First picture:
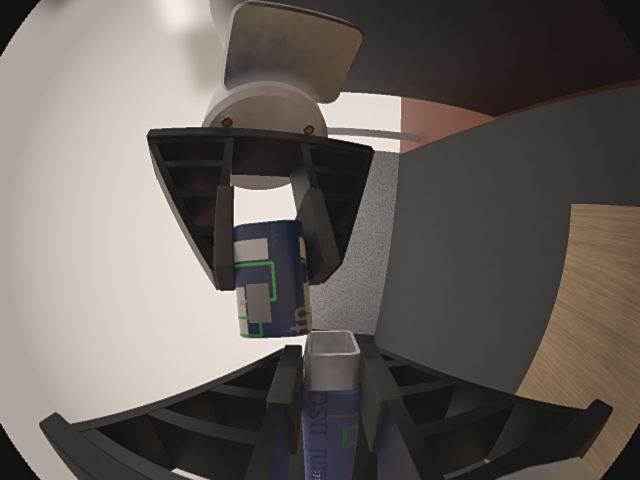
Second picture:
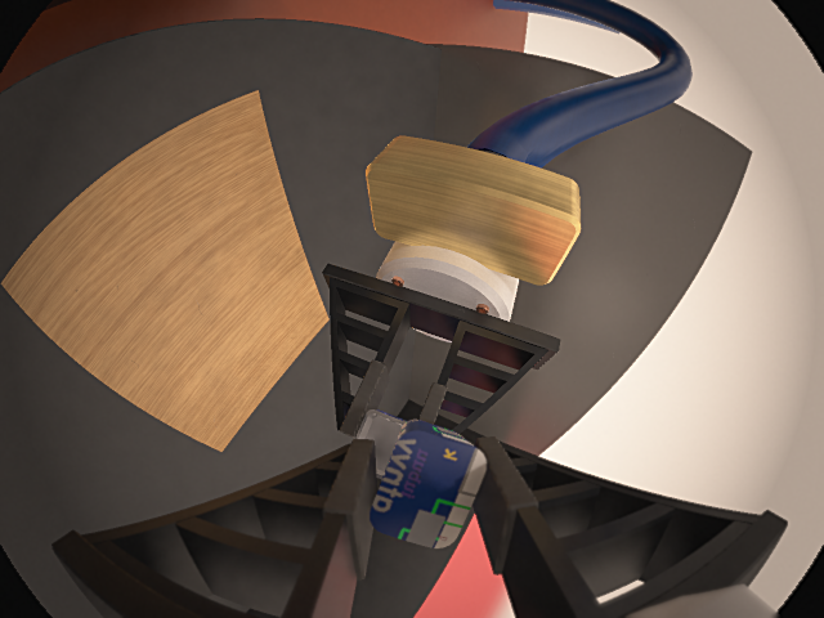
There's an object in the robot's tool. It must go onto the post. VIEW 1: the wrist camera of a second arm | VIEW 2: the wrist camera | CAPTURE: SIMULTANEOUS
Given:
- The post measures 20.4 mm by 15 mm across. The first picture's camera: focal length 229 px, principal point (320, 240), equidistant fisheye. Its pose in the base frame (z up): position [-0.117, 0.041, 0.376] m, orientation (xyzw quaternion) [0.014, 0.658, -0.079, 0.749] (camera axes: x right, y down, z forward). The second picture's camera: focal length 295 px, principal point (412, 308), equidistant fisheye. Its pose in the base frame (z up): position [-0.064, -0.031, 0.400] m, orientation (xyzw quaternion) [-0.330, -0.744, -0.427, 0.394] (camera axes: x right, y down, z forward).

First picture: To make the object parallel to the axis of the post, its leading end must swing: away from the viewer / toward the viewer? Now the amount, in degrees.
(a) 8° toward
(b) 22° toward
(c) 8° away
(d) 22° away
c
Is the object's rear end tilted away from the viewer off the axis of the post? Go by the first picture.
Yes
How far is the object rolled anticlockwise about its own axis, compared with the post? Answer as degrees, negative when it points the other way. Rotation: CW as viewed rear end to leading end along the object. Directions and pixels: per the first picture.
1
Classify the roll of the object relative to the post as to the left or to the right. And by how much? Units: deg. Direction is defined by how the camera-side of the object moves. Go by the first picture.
Right, 1°
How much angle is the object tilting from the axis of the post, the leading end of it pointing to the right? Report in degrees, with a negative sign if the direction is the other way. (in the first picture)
5
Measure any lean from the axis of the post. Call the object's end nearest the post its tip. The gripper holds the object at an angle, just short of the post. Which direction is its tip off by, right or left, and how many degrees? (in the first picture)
Right, 5 degrees
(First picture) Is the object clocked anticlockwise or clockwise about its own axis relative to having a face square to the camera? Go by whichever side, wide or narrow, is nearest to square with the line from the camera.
Clockwise
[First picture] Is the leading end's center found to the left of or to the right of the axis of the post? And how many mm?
Left, 15.2 mm
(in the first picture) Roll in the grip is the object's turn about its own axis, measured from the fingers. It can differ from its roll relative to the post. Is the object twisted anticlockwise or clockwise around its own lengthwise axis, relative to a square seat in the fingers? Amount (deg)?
Clockwise, 20°
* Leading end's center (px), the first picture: (280, 329)
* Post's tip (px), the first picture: (330, 341)
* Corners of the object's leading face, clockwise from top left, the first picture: (235, 338), (259, 324), (313, 321), (311, 335)
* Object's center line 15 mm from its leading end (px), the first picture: (275, 280)
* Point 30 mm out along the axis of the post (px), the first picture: (331, 241)
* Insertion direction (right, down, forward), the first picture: [0.00, 1.00, -0.07]
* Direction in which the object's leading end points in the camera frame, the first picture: [0.10, 0.98, -0.20]
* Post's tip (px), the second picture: (377, 444)
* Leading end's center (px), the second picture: (422, 462)
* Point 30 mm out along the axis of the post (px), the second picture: (357, 444)
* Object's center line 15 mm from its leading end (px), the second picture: (424, 475)
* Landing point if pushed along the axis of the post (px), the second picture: (422, 462)
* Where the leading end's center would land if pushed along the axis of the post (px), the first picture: (280, 340)
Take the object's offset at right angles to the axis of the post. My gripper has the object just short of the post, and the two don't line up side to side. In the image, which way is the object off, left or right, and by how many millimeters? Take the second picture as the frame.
Right, 14.2 mm
